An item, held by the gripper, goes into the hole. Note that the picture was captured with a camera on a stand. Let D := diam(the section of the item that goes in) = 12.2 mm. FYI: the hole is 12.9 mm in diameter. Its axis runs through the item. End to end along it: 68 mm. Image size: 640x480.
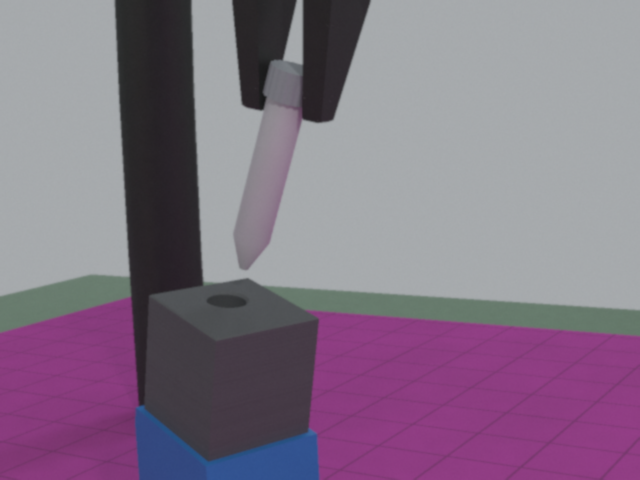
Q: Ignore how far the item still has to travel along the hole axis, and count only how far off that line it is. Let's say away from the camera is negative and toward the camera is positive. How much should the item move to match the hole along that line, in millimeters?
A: +5.4 mm

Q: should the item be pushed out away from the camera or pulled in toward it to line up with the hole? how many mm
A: pulled in toward the camera, 5.4 mm

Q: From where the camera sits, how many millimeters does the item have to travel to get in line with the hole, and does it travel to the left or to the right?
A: 4.7 mm, to the left

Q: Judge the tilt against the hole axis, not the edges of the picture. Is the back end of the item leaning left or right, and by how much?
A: Right, 9°

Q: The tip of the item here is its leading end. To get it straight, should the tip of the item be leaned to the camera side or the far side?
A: Lean it 5° to the camera side.
